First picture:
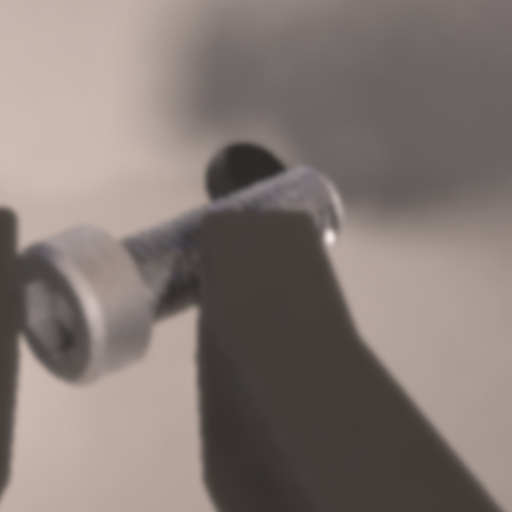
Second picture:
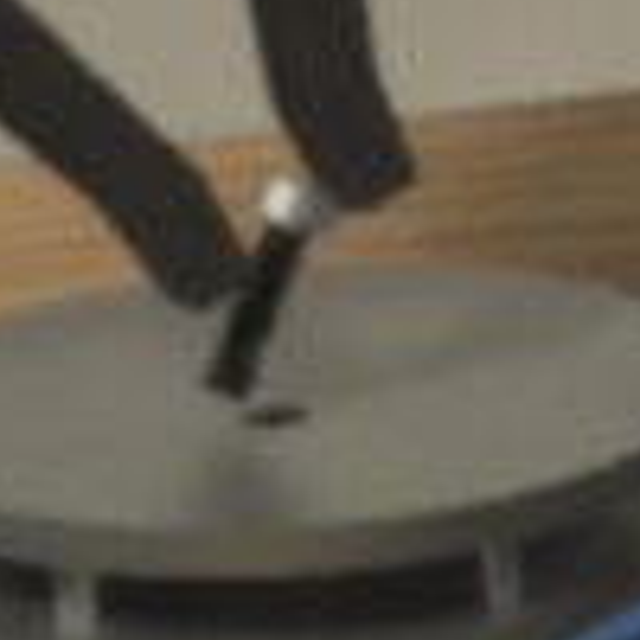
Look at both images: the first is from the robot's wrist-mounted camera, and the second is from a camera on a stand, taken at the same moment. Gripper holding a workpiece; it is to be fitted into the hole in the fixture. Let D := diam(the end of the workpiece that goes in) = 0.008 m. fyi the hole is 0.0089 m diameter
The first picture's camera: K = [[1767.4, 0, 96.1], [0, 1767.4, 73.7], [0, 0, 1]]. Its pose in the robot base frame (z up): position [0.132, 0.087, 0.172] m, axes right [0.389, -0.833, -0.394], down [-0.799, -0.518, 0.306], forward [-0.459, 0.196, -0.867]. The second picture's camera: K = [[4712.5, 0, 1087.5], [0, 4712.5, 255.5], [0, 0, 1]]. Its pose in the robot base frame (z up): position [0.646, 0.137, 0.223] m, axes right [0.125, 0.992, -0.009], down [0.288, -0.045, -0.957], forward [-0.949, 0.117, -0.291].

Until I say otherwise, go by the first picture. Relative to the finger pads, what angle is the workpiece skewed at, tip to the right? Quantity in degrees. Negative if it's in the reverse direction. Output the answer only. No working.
50
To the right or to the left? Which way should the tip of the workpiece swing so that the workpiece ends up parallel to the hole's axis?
left
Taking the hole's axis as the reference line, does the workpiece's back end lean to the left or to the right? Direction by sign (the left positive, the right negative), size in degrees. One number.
28
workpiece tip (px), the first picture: [314, 207]
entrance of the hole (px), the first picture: [248, 186]
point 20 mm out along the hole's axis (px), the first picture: [173, 270]
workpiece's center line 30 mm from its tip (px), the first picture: [54, 316]
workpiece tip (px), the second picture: [219, 400]
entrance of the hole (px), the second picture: [274, 417]
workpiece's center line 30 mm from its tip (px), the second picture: [304, 185]
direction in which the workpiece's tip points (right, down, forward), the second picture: [-0.36, 0.93, -0.02]
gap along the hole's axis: 4 mm
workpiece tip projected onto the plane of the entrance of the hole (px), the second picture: [221, 429]
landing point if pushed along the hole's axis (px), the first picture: [326, 191]
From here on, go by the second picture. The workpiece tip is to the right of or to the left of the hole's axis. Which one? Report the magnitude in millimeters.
left, 7 mm
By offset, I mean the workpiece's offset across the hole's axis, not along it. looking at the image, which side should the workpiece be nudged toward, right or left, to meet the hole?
right
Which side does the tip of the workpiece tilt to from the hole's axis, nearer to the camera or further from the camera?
nearer
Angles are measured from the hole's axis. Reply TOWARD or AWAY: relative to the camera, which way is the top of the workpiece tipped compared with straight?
AWAY
